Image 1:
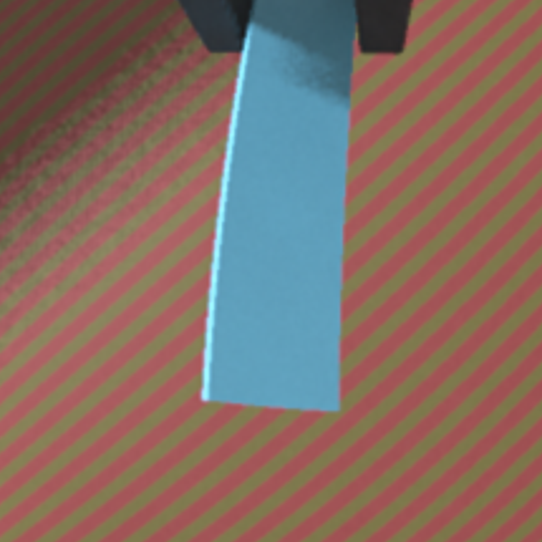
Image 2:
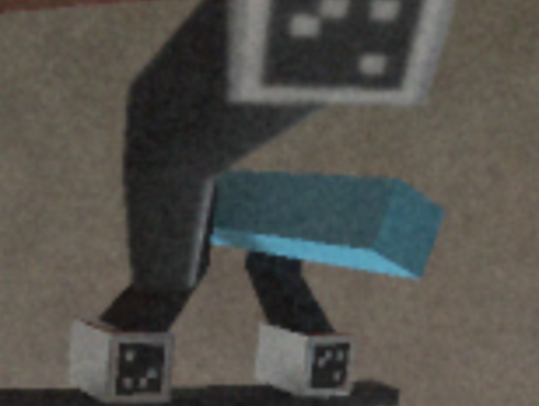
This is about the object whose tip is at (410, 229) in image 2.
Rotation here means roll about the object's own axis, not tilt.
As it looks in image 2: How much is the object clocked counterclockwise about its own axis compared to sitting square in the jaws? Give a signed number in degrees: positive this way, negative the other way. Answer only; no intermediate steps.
-19
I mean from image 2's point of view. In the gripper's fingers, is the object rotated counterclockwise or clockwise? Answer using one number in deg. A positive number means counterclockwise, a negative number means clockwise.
-19
